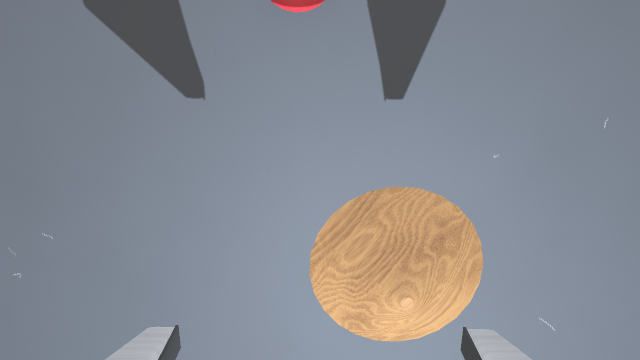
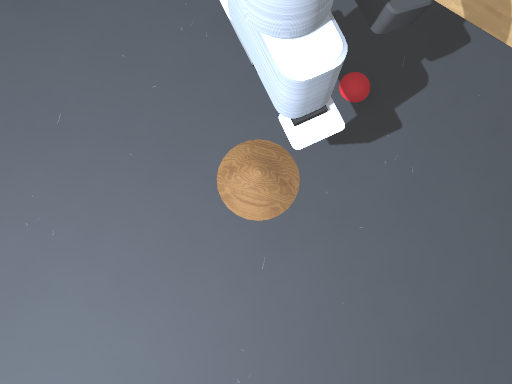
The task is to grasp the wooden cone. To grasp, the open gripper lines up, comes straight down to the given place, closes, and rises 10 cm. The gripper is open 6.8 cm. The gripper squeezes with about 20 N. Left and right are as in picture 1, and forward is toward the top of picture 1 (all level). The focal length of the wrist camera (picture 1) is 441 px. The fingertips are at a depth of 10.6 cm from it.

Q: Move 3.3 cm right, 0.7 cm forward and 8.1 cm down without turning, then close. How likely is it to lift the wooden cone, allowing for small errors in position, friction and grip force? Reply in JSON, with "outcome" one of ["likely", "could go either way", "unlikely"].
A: {"outcome": "unlikely"}

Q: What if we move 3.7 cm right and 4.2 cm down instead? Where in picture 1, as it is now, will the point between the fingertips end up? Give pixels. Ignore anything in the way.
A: (433, 256)

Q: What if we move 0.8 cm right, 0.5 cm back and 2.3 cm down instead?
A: (348, 302)

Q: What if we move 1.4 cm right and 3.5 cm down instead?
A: (365, 266)

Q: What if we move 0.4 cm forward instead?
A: (320, 324)

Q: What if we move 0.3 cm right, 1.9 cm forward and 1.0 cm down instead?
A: (334, 248)
